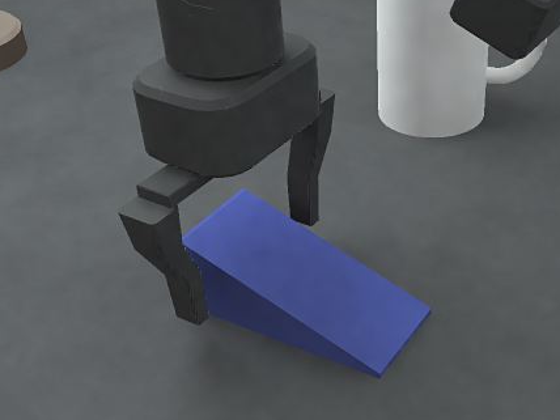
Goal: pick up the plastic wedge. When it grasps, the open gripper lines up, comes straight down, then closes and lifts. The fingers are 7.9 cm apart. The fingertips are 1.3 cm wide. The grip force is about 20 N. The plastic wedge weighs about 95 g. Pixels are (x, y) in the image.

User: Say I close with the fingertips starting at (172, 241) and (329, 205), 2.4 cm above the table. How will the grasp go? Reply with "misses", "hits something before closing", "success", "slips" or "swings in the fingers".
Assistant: slips
